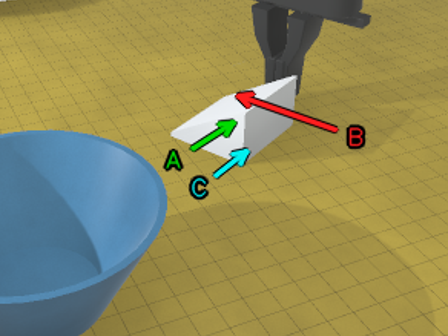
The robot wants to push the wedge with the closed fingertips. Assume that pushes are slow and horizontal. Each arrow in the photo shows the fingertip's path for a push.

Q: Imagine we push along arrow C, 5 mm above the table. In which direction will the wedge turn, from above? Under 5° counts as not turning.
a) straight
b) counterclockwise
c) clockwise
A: b

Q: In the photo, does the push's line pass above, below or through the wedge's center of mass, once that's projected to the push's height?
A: Below it

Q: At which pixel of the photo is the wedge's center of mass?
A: [243, 117]

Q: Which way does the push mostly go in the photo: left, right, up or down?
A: right
